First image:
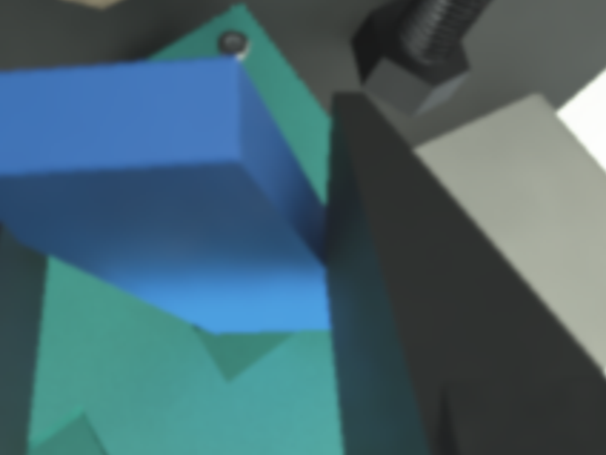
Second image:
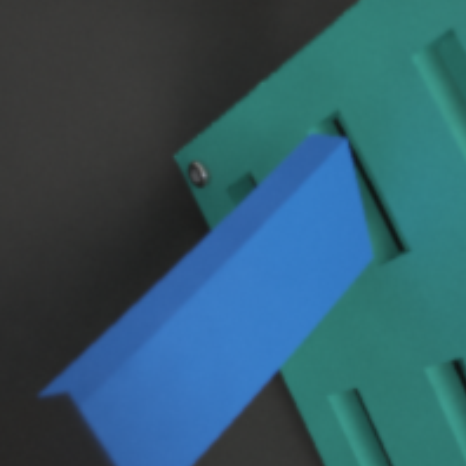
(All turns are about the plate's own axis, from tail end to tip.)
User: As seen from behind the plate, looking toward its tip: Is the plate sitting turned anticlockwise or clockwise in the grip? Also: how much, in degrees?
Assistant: Anticlockwise, 1°
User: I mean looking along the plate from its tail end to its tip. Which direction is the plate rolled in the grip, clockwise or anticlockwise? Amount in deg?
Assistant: Anticlockwise, 1°
